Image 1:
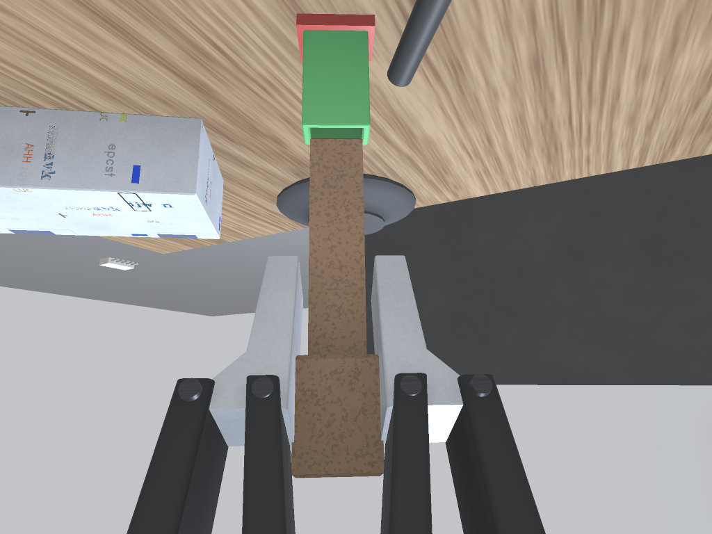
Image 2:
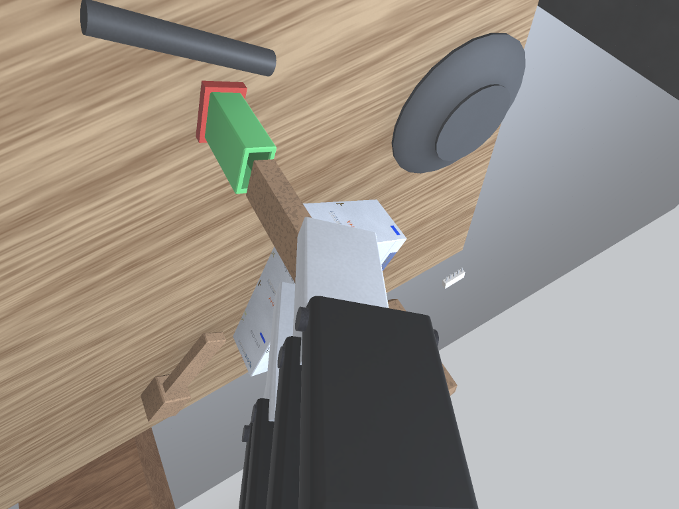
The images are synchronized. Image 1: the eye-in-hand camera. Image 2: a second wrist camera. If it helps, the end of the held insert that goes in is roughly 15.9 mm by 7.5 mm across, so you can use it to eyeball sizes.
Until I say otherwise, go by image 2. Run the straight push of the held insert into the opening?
Yes. It's lined up and straight, so guide it straight in.
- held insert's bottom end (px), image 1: x=336, y=143
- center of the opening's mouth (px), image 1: x=336, y=135
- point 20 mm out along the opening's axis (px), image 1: x=336, y=195
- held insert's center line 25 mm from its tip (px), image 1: x=336, y=219
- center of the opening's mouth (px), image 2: x=255, y=171
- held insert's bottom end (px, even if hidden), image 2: x=258, y=176
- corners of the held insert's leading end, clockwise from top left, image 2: x=254, y=160, x=270, y=159, x=262, y=190, x=247, y=192
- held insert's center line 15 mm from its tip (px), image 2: x=276, y=205
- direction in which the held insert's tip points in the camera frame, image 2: [-0.48, -0.74, 0.46]
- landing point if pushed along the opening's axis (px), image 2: x=255, y=171
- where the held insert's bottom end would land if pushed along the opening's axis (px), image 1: x=336, y=135
